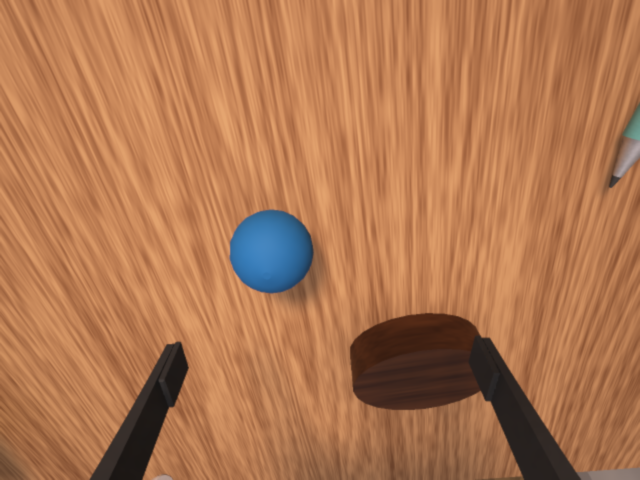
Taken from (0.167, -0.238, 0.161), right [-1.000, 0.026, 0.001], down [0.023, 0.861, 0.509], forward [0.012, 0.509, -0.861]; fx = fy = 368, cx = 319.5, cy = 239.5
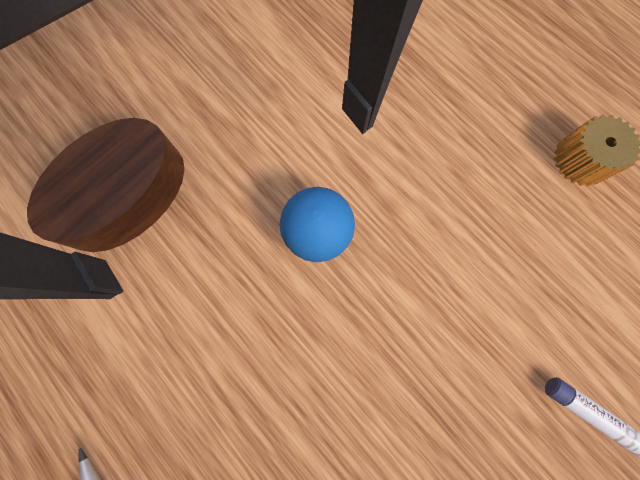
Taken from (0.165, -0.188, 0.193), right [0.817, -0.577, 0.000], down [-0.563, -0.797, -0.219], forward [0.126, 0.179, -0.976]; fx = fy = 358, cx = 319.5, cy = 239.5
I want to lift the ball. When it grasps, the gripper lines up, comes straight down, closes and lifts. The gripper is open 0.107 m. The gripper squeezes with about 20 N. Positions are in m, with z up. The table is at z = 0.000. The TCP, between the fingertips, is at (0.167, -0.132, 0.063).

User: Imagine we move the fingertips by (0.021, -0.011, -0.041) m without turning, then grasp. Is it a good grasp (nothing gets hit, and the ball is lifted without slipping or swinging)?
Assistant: Yes.

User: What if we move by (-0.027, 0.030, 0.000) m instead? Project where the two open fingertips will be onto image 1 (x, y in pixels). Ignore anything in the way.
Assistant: (264, 404) and (522, 399)

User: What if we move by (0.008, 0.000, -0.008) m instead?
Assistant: (172, 338) and (443, 333)

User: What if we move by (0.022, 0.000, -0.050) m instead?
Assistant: (174, 276) and (390, 271)

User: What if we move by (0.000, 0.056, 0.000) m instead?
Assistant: (211, 441) and (448, 437)

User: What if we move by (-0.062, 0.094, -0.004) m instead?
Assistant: (346, 474) and (555, 471)

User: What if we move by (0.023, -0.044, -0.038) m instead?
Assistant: (134, 207) and (399, 200)

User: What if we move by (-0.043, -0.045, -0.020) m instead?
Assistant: (294, 219) and (594, 212)
